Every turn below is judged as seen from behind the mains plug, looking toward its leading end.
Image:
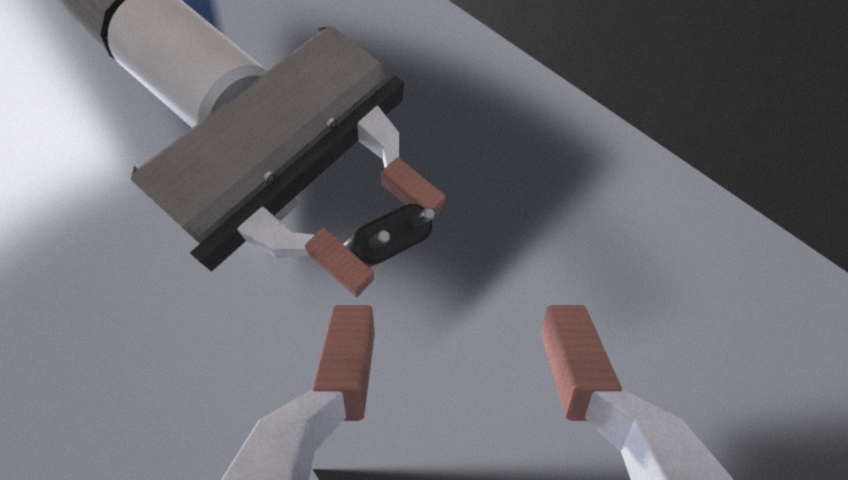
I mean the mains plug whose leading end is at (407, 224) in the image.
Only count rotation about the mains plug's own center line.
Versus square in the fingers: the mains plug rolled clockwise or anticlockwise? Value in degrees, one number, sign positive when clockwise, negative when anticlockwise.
-18

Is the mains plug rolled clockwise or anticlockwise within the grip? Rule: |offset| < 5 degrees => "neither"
Anticlockwise
